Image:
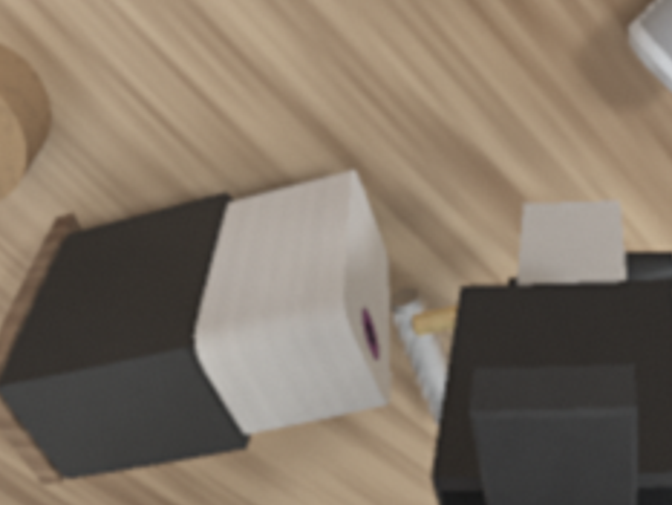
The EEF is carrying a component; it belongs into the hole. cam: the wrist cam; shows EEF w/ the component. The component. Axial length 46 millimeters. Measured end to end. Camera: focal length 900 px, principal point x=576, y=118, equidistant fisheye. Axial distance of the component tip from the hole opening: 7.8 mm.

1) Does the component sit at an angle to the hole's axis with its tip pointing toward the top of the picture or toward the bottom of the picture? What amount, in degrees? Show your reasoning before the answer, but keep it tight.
Tip at x=413, y=325
30 mm back along its center line: x=583, y=289
If it were straight, that would be at x=581, y=282
The difference has a component of 7.3 px toward the bottom of the picture
At about 5.84 px/mm, that's 7.3 / 5.84 = 1.2 mm
Its back end leans asin(1.2 / 30) = 2° that way, so its tip points toward the top of the picture
Answer: up, 2°

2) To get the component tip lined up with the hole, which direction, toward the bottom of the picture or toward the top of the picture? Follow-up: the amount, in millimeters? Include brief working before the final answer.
Tip at x=413, y=325, hole at x=370, y=333
Gap along the axis ≈ 7.8 mm
Pushed straight in, it lands at x=370, y=335
Its miss has a component of 1.9 px toward the bottom of the picture
Scale that way ≈ 5.74 px/mm
Offset = 1.9 / 5.74 = 0.3 mm
Answer: up, 0.3 mm
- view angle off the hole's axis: 78°
